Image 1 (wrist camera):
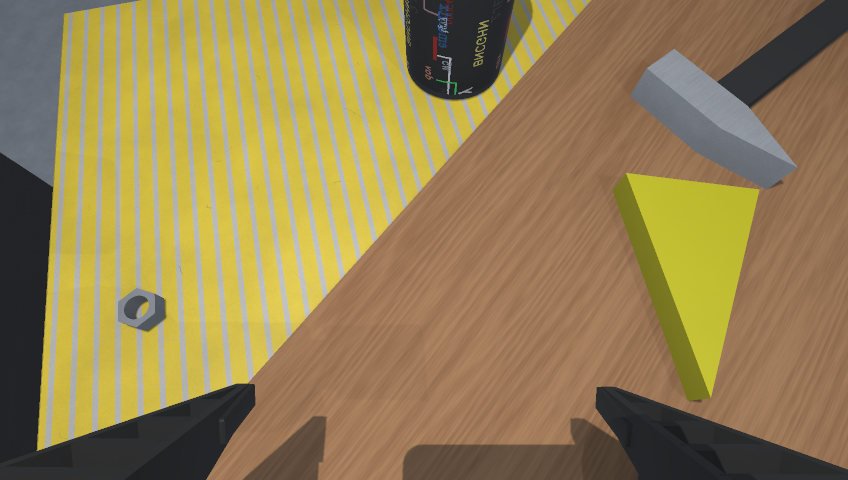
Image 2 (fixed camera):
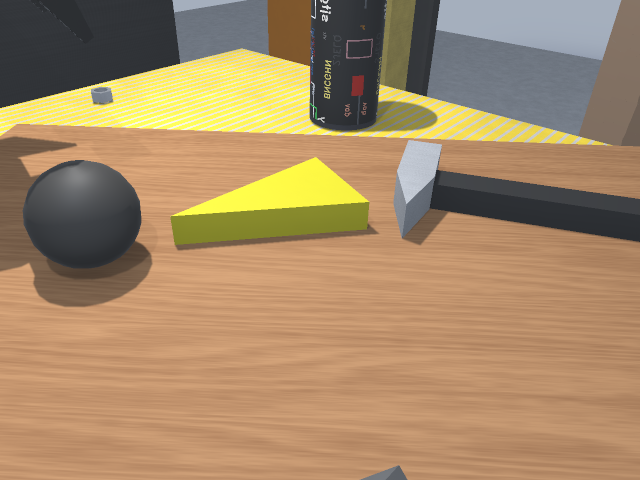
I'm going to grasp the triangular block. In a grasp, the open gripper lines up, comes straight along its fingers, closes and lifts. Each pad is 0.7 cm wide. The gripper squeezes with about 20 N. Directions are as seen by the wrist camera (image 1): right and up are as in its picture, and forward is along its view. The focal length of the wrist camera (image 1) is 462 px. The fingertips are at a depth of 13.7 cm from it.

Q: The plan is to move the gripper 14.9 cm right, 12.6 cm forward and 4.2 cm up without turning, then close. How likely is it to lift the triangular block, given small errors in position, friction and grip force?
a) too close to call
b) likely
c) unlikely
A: b

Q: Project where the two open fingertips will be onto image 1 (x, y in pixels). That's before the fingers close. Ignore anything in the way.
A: [597, 247] and [775, 248]

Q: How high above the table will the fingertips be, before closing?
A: 0.7 cm

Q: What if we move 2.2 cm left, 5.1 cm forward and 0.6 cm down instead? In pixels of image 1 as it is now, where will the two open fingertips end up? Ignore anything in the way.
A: [246, 366] and [493, 368]

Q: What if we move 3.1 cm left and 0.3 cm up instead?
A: [150, 385] and [490, 388]

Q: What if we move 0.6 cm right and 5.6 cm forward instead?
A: [317, 349] and [558, 351]
